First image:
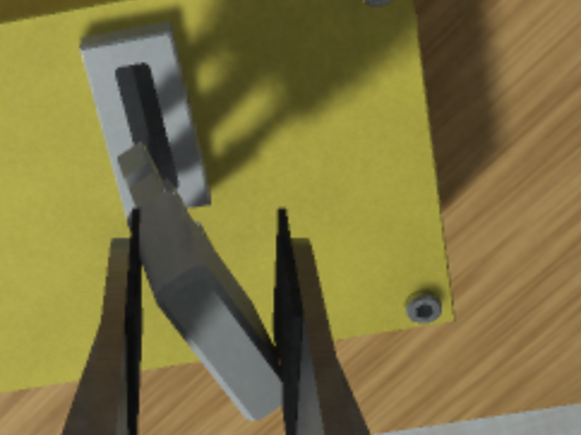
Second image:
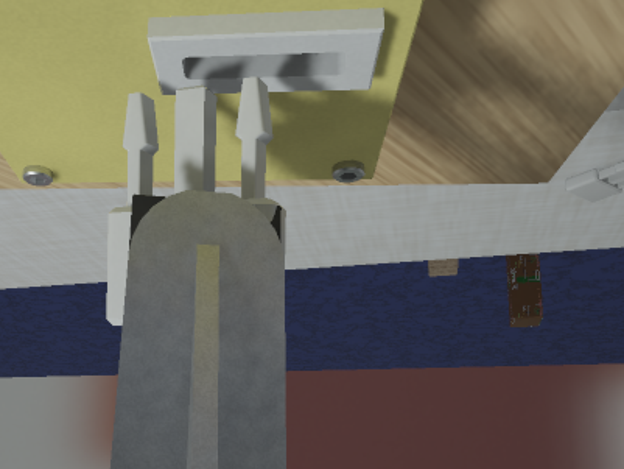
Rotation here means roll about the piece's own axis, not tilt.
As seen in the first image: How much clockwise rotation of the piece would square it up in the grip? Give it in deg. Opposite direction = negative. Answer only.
30

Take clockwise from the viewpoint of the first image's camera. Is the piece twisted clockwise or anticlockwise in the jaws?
anticlockwise

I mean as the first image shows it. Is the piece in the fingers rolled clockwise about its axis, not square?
no
